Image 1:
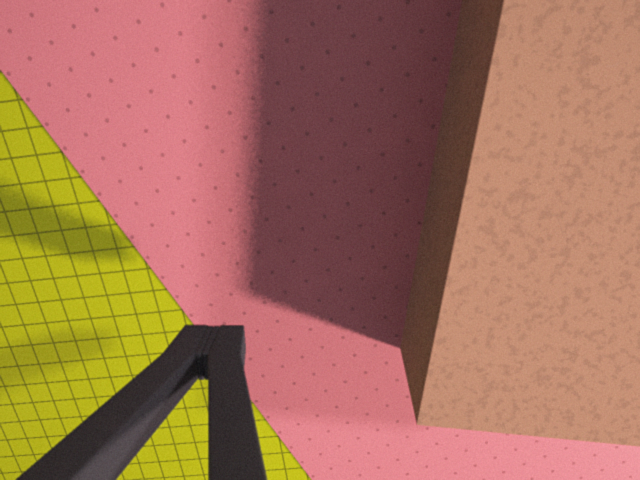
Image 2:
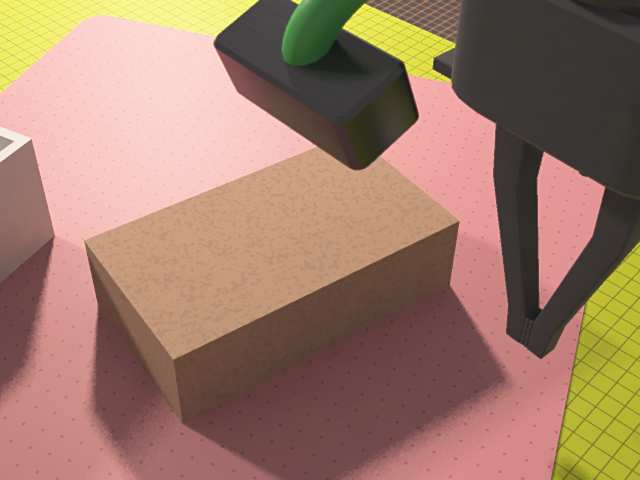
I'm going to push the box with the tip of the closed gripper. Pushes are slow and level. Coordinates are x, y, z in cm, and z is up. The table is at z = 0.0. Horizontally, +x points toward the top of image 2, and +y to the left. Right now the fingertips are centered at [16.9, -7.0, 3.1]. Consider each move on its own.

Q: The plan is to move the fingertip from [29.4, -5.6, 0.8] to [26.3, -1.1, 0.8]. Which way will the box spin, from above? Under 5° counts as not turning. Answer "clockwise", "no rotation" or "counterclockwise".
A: no rotation

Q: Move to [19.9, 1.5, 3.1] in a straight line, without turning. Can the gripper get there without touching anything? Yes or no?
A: No

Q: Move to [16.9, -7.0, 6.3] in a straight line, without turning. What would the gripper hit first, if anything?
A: Nothing

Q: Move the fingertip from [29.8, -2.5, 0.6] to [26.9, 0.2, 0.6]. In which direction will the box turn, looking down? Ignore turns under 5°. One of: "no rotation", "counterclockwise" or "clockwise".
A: no rotation

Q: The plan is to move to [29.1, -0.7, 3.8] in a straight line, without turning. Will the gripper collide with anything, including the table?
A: Yes.
